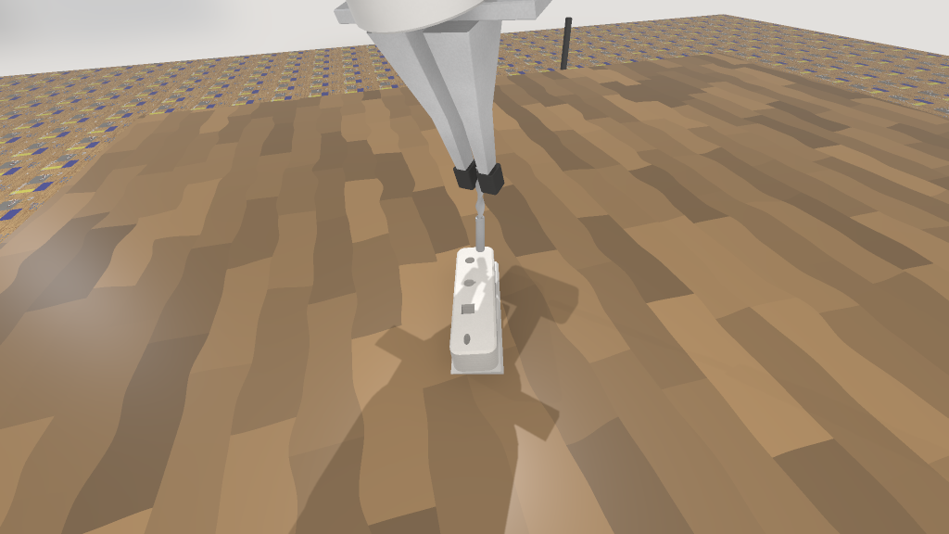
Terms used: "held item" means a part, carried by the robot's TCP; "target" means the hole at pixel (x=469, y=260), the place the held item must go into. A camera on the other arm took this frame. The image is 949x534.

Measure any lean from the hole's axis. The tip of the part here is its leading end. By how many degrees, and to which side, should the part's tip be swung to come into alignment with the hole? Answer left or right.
5 degrees, right
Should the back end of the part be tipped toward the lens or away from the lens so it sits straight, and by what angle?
Away from the lens, 3°
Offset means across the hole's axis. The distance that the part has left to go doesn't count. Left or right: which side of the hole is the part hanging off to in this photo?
right
